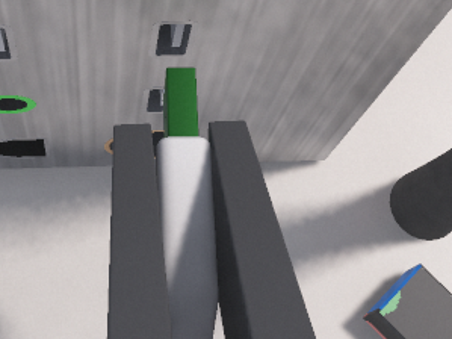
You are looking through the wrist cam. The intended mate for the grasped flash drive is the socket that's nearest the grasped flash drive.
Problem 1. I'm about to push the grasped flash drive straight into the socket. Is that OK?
No. Swing the grasped flash drive's back end 6° away from the camera, pivoting on its tip. Shift the grasped flash drive 1 mm towards the camera. Then push it straight in.
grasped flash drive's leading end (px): (178, 83)
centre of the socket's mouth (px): (172, 40)
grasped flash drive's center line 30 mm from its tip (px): (185, 275)
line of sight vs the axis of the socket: 67°
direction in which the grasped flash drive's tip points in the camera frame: [0.00, -0.87, 0.49]
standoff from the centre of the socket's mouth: 7 mm
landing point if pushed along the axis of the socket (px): (175, 41)
